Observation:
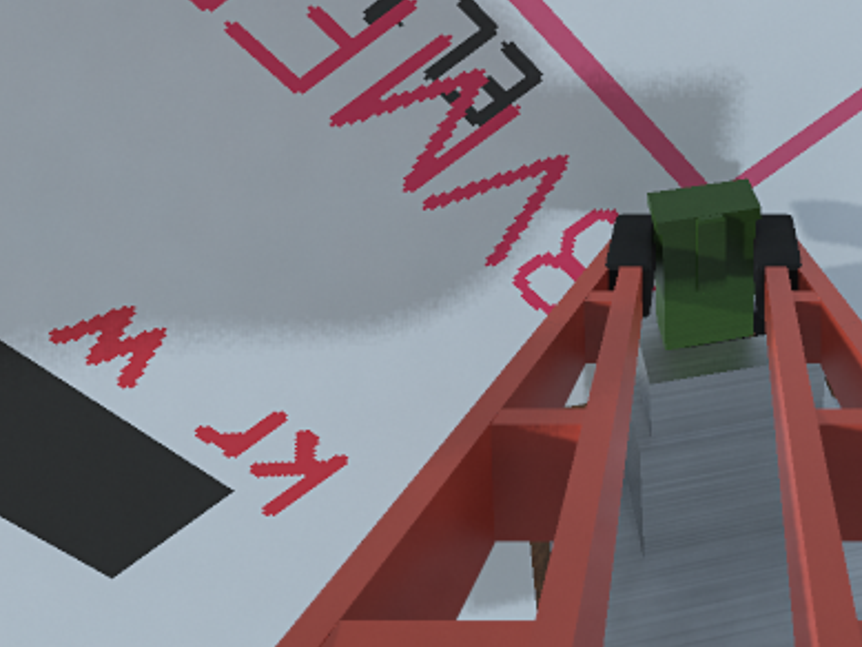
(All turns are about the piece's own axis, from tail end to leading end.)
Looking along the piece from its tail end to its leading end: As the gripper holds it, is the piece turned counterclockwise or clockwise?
counterclockwise
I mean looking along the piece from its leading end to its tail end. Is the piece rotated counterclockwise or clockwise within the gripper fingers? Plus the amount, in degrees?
14° clockwise
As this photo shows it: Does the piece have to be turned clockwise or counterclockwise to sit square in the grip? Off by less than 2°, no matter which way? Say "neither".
clockwise
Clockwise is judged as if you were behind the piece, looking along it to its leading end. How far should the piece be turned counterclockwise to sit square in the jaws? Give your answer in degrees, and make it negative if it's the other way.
-14
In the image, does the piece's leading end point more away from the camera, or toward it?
away
